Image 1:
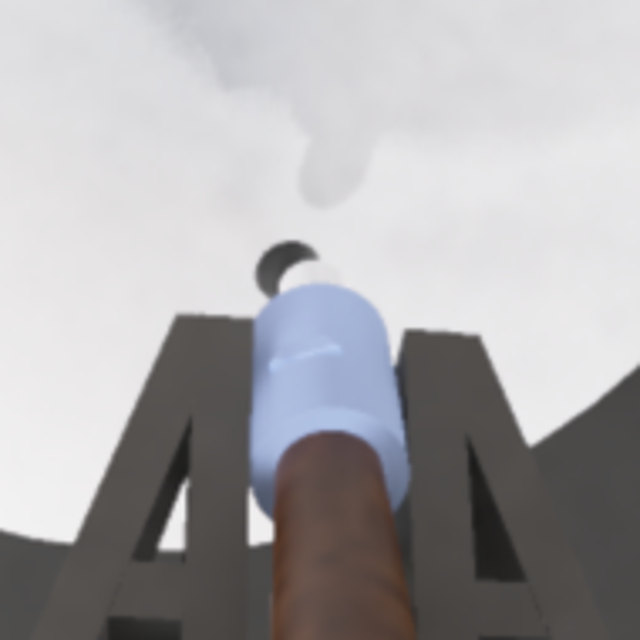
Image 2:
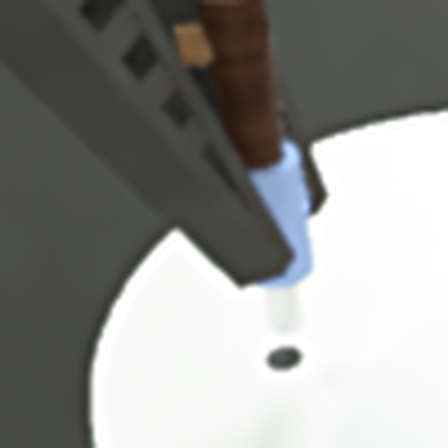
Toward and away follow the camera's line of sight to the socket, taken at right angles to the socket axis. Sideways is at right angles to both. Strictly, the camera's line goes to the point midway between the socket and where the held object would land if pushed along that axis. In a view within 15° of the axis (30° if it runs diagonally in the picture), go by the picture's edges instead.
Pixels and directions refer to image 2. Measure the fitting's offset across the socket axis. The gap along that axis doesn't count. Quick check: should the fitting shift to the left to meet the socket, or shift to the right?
It should shift to the left.
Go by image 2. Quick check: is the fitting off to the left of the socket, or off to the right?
It's off to the right.
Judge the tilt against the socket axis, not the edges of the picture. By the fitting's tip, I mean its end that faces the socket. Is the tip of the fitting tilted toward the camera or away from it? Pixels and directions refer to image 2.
toward
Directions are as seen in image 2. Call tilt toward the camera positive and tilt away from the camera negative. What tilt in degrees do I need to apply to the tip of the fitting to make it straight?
-9.7°
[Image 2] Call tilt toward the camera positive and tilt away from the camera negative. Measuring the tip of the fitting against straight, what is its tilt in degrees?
+9.7°
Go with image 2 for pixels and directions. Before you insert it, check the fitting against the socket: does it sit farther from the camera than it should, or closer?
Closer
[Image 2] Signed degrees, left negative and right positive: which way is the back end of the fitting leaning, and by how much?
+4.7°
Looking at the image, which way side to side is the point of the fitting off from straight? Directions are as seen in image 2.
Left
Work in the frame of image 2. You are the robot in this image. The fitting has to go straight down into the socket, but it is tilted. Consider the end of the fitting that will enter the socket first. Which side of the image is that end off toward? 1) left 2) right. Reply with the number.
1
